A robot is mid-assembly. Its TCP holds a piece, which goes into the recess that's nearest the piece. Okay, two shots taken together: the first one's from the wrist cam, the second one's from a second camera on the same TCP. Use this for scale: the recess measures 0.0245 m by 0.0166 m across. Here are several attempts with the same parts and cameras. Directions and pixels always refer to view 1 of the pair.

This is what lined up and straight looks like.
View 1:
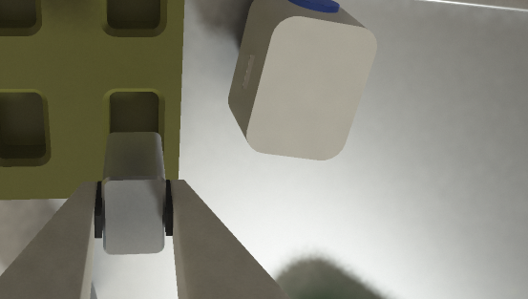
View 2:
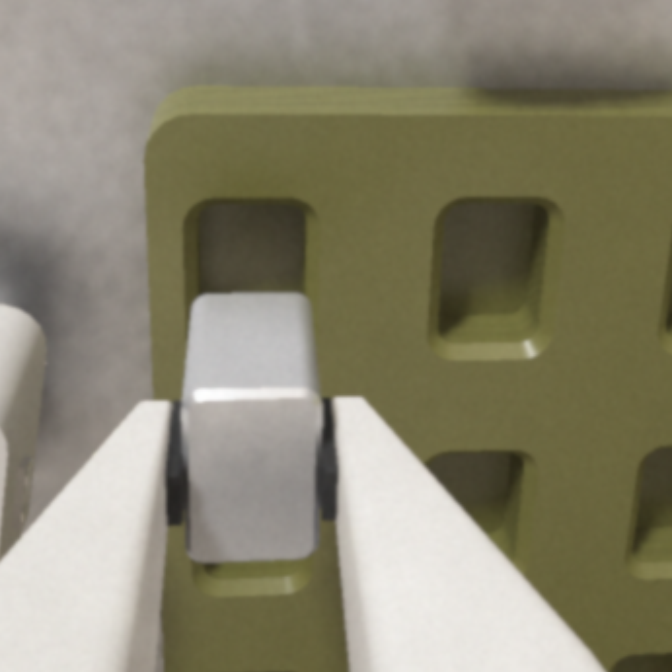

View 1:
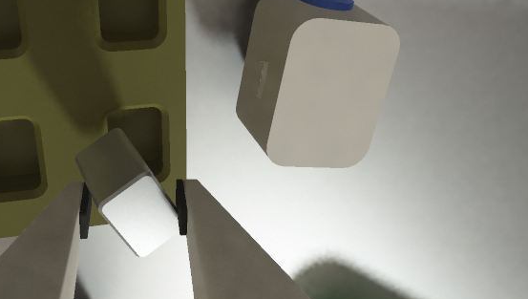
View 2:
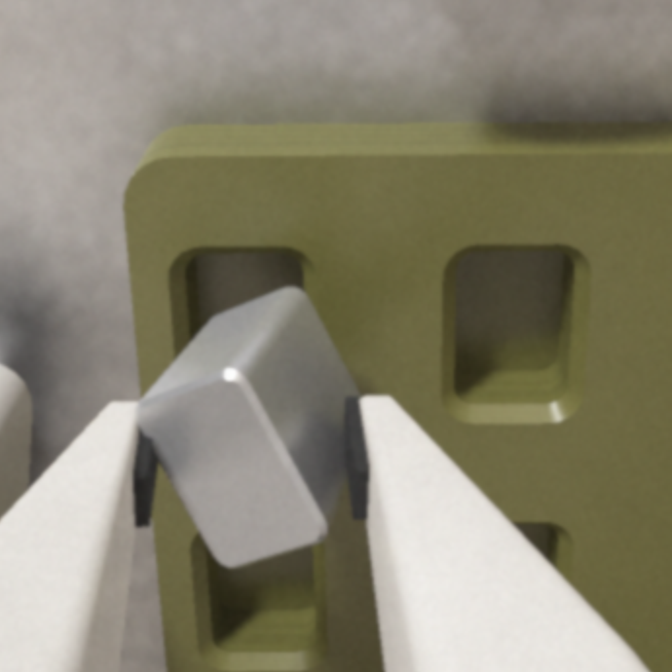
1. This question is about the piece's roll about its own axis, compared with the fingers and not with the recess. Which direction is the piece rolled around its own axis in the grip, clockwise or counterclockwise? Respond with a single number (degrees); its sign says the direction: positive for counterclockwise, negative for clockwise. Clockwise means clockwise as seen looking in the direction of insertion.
29.3
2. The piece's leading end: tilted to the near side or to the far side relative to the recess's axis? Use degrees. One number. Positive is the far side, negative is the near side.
-3.6
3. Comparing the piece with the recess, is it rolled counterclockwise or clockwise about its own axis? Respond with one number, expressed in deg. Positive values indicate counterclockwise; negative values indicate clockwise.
27.1
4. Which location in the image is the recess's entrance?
(136, 147)
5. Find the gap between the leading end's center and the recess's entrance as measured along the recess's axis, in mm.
10.1

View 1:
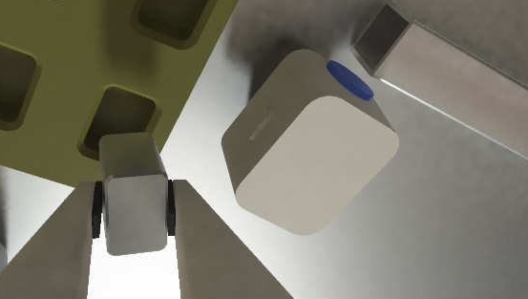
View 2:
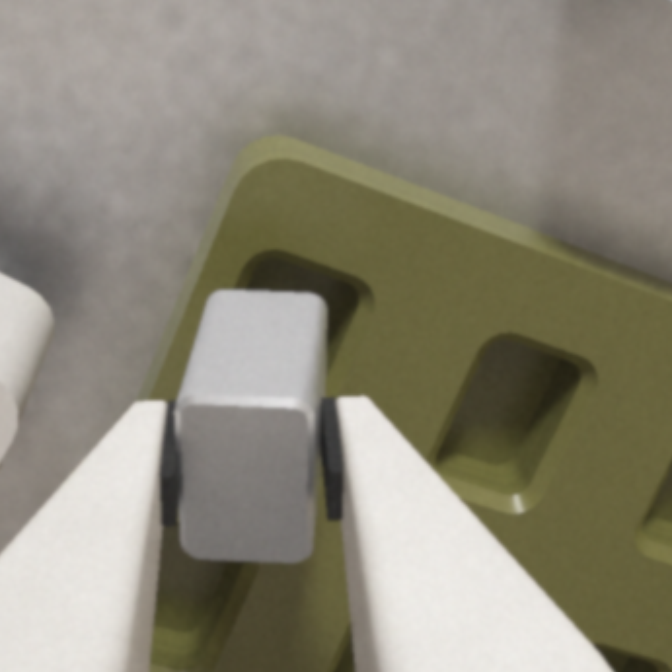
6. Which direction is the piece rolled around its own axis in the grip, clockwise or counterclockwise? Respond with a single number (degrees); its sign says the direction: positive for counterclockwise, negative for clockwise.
0.5
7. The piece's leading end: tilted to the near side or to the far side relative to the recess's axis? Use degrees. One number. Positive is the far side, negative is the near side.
9.6
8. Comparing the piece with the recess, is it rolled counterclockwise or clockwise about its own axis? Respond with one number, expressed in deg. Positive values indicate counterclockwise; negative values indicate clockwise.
21.8
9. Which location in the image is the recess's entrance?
(119, 128)
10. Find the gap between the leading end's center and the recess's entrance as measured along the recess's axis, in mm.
15.0

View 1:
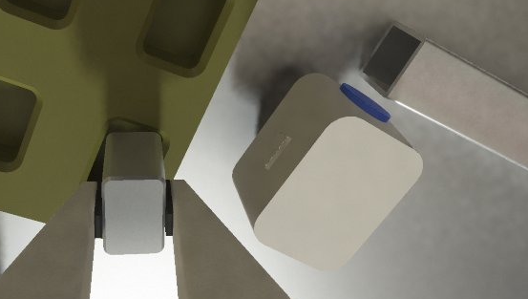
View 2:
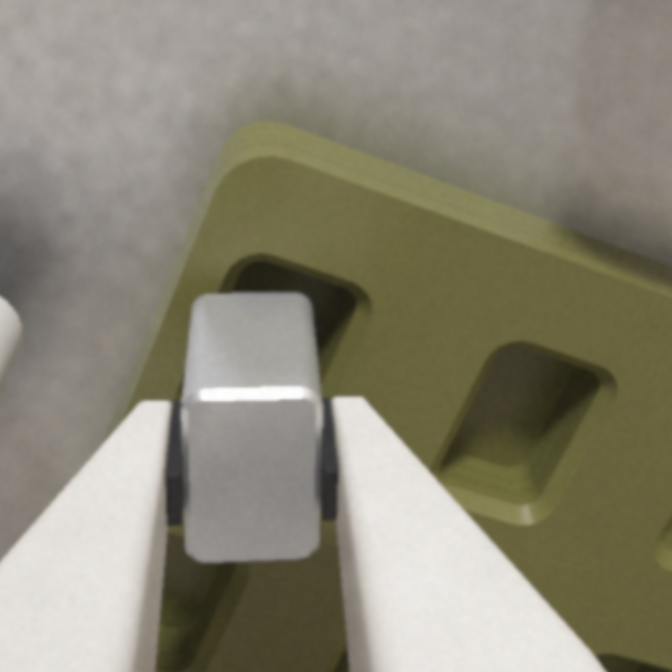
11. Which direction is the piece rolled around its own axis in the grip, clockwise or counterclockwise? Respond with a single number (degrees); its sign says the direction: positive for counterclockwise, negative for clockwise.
0.0
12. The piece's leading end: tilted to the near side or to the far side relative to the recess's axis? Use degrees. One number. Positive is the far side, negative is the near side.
0.0
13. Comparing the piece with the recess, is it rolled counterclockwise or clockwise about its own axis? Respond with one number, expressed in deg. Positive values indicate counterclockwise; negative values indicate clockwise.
21.0
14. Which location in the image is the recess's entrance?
(124, 164)
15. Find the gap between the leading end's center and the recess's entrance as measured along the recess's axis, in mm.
2.3

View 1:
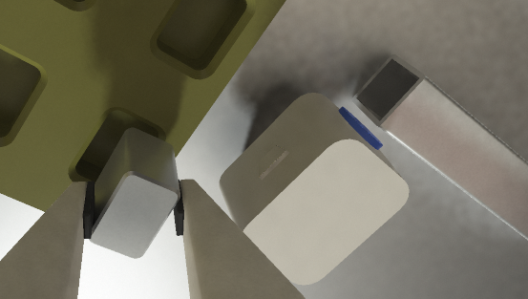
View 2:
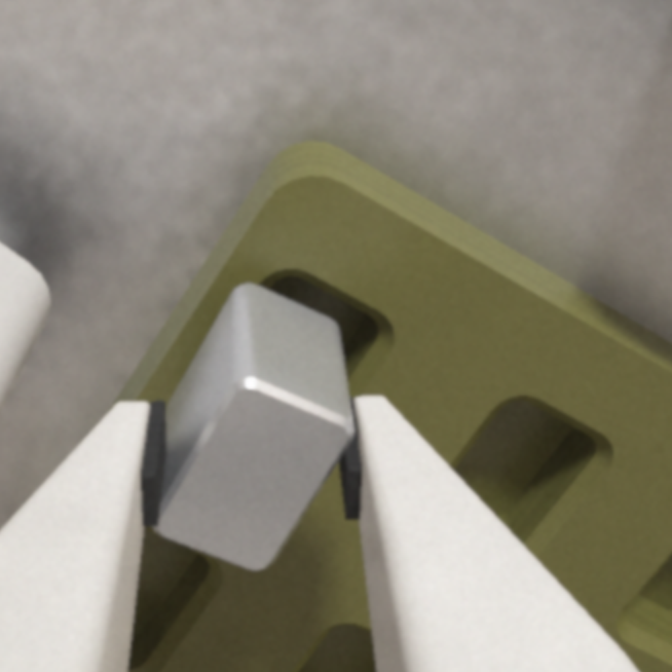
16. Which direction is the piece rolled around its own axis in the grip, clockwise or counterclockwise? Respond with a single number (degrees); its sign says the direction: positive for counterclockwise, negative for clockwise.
-27.6
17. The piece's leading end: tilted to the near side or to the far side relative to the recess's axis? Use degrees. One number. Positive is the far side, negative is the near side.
0.7
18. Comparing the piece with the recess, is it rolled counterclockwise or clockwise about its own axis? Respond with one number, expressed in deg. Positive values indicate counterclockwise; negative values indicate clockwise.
3.3
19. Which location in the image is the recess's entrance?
(117, 155)
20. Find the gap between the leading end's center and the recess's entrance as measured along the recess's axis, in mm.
3.0
